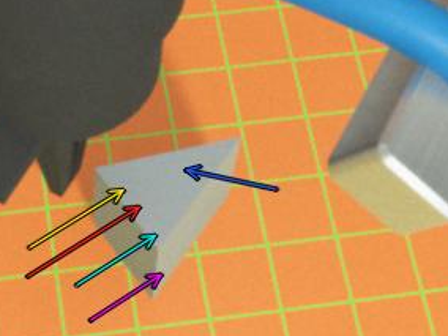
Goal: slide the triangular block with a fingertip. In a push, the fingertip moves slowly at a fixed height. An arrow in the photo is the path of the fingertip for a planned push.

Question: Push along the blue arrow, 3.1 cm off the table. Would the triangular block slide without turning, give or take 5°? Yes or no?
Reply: No
